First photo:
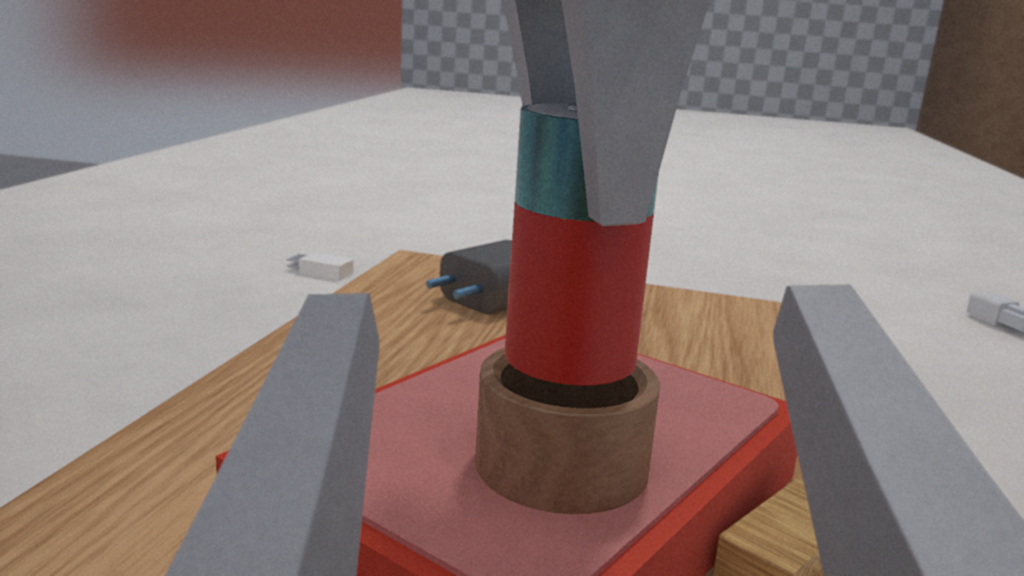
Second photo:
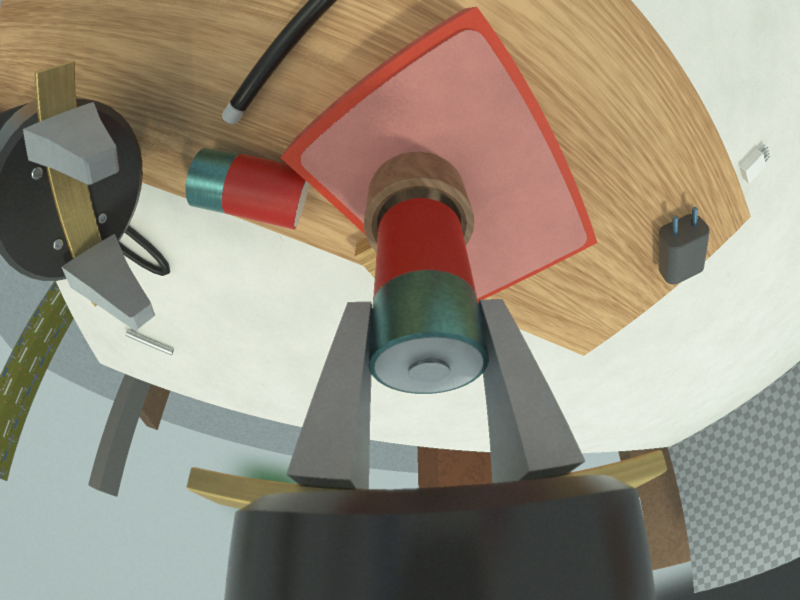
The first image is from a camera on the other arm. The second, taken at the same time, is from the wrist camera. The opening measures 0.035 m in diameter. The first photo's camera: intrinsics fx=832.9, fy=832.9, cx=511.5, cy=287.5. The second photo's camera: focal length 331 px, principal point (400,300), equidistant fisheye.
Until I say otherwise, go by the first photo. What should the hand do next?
It's lined up and straight, so slide it straight in.
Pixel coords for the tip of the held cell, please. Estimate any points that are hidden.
(570,358)
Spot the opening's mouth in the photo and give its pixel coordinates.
(569,373)
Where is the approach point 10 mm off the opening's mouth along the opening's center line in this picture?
(573,336)
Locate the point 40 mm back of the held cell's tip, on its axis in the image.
(584,201)
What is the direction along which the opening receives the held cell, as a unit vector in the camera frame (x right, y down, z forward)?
[-0.06, 0.95, 0.31]
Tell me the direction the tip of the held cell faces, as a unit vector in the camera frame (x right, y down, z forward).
[-0.06, 0.95, 0.31]
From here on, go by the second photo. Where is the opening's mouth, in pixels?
(419,227)
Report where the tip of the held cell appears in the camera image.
(419,233)
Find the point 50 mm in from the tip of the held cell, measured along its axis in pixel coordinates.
(427,336)
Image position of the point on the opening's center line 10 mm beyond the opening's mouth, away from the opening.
(420,242)
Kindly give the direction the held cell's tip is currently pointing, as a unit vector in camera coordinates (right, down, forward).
[0.00, -0.74, 0.67]
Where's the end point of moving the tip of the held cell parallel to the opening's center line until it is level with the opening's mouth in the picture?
(419,227)
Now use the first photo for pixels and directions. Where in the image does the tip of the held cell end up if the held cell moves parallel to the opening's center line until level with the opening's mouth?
(568,373)
